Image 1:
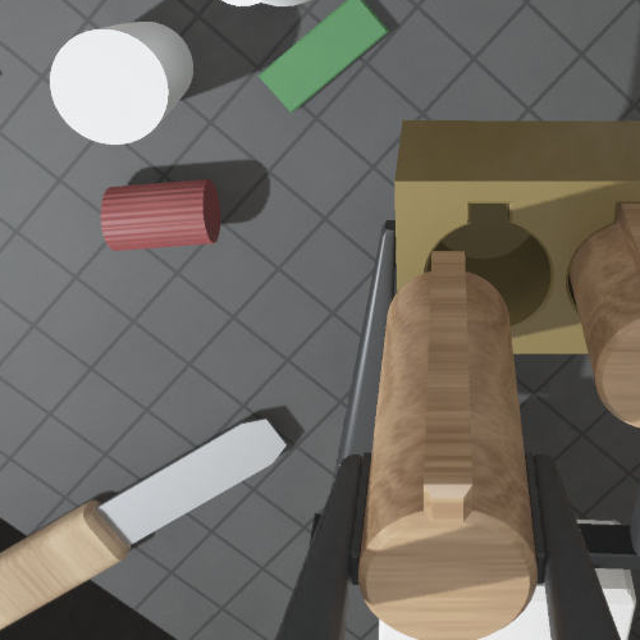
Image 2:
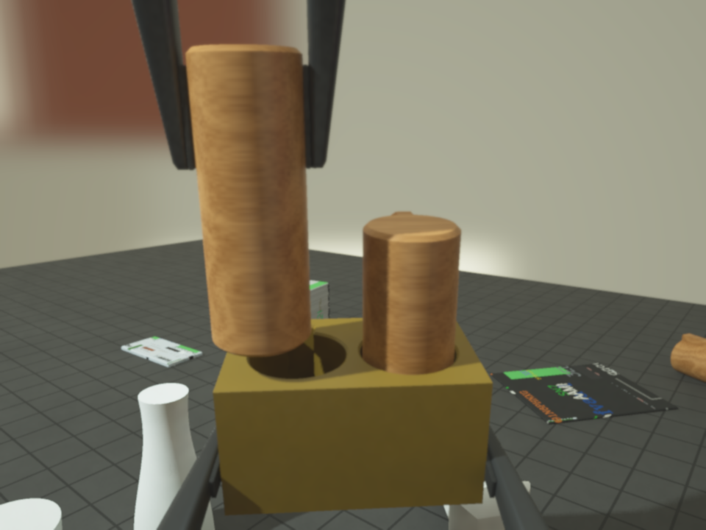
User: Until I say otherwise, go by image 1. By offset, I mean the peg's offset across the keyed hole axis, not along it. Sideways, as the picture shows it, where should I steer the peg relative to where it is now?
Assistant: Further right

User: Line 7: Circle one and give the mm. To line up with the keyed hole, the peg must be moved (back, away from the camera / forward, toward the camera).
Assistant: Forward, toward the camera, 4.8 mm
